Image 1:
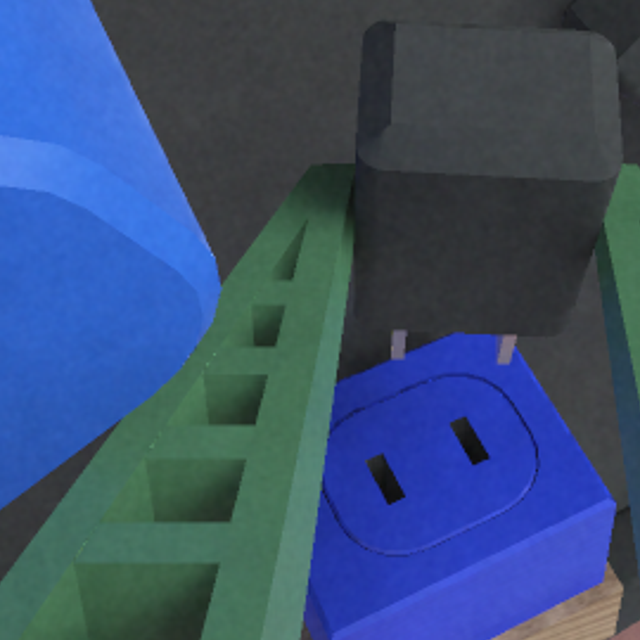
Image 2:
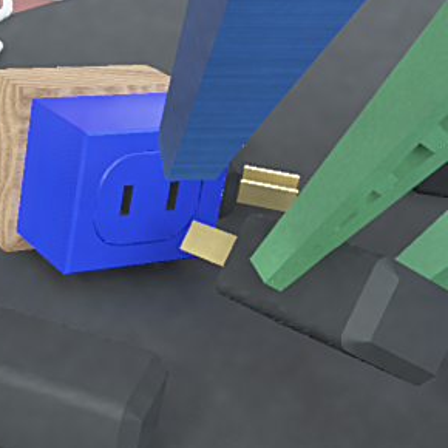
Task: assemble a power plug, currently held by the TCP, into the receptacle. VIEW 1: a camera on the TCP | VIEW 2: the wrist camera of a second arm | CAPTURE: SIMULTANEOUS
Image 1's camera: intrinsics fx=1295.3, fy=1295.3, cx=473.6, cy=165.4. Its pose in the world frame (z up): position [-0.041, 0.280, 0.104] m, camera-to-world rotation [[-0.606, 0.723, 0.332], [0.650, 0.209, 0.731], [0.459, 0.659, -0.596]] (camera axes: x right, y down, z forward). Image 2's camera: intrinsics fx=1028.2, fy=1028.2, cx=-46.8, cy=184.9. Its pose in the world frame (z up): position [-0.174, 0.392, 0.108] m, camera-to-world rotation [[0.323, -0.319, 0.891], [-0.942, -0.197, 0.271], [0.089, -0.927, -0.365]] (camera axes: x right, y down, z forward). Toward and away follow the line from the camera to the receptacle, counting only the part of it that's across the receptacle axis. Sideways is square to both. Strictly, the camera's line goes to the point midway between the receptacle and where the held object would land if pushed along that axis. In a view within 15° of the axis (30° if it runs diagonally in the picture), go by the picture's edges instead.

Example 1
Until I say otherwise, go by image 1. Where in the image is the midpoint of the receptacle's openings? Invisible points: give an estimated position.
(427, 459)

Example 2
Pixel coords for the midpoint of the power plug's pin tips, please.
(450, 338)

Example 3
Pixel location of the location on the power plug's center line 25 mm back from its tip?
(467, 236)

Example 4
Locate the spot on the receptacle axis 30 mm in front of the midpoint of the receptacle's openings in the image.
(421, 332)

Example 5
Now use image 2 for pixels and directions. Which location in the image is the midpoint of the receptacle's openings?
(149, 198)

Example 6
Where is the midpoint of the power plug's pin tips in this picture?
(209, 246)

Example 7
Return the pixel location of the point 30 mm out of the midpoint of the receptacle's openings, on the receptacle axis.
(232, 253)

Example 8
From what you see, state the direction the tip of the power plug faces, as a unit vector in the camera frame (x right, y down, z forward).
[-0.41, -0.20, 0.89]

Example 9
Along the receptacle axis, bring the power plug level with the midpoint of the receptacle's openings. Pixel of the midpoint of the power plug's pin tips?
(136, 197)

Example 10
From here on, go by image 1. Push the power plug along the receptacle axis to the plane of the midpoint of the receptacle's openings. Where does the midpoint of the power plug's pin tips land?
(453, 451)

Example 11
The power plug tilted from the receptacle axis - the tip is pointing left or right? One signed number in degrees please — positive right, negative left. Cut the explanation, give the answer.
-4

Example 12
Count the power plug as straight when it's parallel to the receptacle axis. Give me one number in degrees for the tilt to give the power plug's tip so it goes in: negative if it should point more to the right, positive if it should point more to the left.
-4°

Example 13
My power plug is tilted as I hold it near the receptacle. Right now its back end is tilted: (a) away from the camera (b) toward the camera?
b

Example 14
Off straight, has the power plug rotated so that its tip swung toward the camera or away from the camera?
Away from the camera

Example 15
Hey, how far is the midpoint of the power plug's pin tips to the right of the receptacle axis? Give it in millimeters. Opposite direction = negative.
+3.5

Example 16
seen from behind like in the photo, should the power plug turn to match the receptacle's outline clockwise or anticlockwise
anticlockwise

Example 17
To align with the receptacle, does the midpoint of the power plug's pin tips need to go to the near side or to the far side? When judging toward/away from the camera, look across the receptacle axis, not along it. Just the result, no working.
near side

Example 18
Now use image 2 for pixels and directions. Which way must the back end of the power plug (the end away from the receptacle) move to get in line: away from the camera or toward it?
Away from the camera

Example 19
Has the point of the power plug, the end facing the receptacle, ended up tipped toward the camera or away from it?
Away from it

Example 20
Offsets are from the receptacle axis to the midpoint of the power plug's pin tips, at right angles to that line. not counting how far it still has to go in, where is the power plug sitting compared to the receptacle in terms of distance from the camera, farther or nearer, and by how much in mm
nearer, 3.4 mm

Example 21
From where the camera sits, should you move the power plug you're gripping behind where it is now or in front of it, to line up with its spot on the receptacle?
Behind
